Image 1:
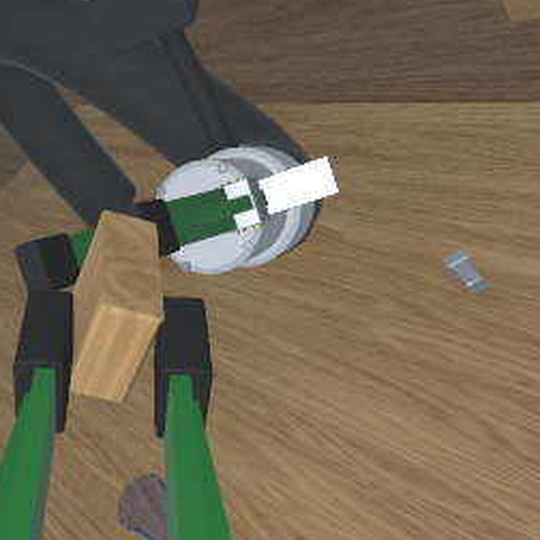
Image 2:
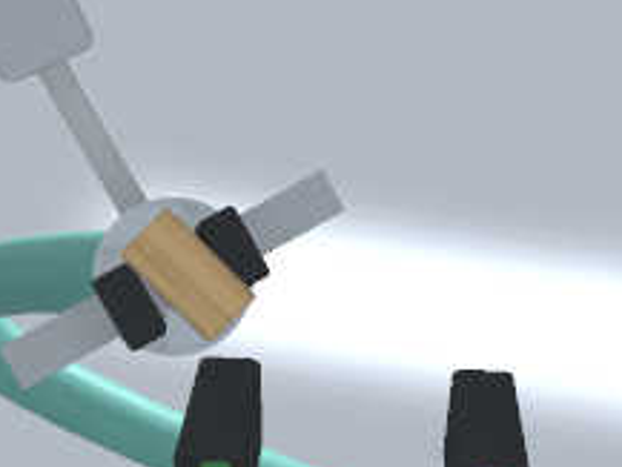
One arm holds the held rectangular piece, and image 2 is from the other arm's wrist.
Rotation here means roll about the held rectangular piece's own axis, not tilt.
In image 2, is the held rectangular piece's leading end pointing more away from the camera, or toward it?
Toward
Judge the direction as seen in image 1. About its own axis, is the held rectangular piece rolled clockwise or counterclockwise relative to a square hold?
Clockwise
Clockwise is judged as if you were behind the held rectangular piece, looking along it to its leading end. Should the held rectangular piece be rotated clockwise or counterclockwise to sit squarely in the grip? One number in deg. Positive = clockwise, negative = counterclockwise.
-16
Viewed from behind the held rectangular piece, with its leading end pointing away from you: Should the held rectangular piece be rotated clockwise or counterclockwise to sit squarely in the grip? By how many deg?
Counterclockwise, 16°
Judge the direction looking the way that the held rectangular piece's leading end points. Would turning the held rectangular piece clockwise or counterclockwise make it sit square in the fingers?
Counterclockwise
